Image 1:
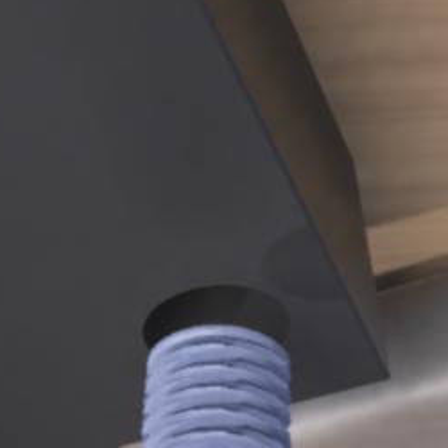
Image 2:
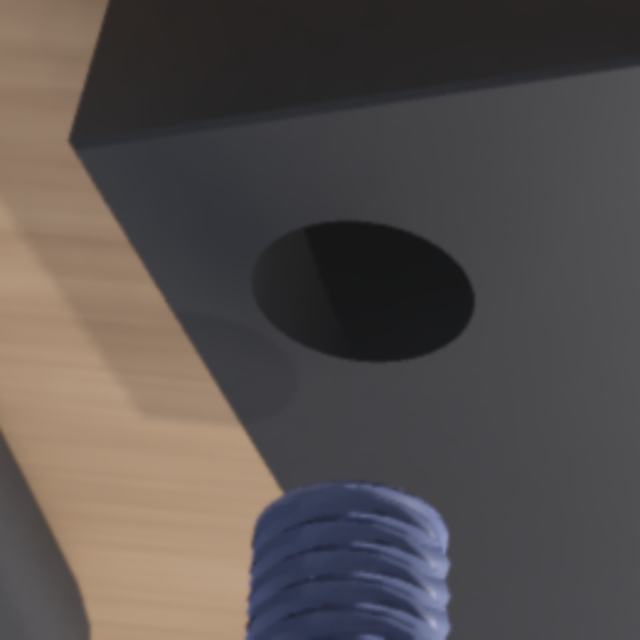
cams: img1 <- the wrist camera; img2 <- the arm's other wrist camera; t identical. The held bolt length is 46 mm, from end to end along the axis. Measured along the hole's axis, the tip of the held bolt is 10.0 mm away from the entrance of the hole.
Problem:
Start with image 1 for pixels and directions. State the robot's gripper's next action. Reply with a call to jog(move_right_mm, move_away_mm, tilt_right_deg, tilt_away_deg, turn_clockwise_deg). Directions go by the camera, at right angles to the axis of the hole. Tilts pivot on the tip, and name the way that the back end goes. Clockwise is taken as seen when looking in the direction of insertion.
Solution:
jog(0.0, 10.0, 5, 0, 0)
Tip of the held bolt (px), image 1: (219, 362)
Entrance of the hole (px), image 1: (216, 328)
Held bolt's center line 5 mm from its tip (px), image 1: (217, 417)
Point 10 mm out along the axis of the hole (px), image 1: (224, 427)
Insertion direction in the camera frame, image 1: [-0.09, -0.70, 0.71]
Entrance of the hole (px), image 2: (362, 294)
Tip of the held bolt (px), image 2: (350, 531)
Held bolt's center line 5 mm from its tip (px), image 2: (348, 606)
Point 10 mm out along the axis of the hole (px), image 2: (342, 433)
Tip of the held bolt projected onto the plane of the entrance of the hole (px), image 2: (369, 394)
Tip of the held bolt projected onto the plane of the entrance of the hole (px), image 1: (211, 262)
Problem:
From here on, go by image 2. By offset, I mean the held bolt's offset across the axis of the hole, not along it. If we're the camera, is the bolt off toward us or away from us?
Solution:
away from us
